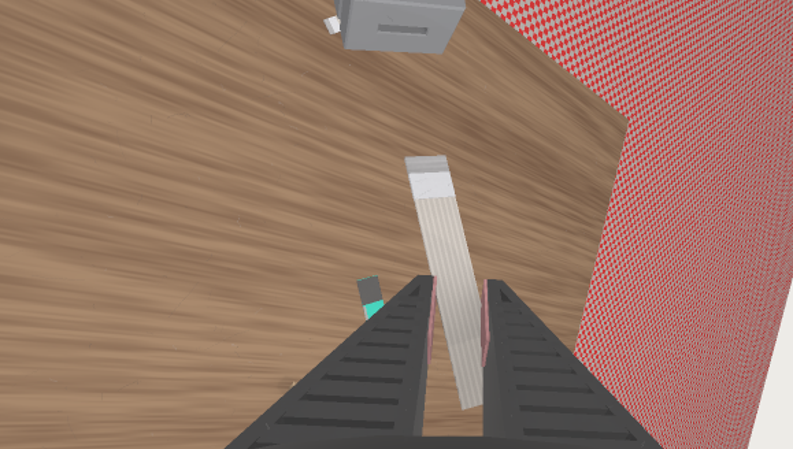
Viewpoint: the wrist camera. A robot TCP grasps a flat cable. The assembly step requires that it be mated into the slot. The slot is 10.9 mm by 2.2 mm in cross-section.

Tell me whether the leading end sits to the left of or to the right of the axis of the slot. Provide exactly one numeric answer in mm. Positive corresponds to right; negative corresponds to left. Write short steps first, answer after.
Leading end at (425, 157), slot at (403, 30)
Gap along the axis ≈ 26.4 mm
Pushed straight in, it lands at (401, 39)
Its miss has a component of 4.0 px left
Scale that way ≈ 4.55 px/mm
Offset = 4.0 / 4.55 = 0.9 mm
Final answer: -0.9
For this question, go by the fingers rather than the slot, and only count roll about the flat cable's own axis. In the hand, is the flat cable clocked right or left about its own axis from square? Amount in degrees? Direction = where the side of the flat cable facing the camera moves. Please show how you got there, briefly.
Across its leading end, its midline runs from (404, 157) to (445, 156)
Square in the fingers, that would run from (404, 161) to (446, 153)
So it's rolled about 17° right
Final answer: right, 17°
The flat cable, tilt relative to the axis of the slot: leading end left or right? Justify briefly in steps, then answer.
Leading end at (425, 157)
50 mm back along its center line: (476, 374)
If it were straight, that would be at (468, 372)
The difference has a component of 6.7 px right
At about 4.5 px/mm, that's 6.7 / 4.5 = 1.5 mm
Its tail end leans asin(1.5 / 50) = 2° that way, so its leading end points left
Final answer: left
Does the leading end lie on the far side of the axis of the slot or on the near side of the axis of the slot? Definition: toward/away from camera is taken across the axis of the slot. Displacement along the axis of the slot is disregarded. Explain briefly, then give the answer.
Leading end at (425, 157), slot at (403, 30)
Gap along the axis ≈ 26.4 mm
Pushed straight in, it lands at (401, 39)
Its miss has a component of 7.9 px to the far side
Scale that way ≈ 3.06 px/mm
Offset = 7.9 / 3.06 = 2.6 mm
Final answer: far side
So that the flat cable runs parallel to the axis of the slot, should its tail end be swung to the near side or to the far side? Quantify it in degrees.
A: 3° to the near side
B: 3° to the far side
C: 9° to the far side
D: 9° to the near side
C
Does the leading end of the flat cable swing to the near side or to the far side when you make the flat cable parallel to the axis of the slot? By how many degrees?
near side, 9°
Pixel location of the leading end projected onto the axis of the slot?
(428, 152)
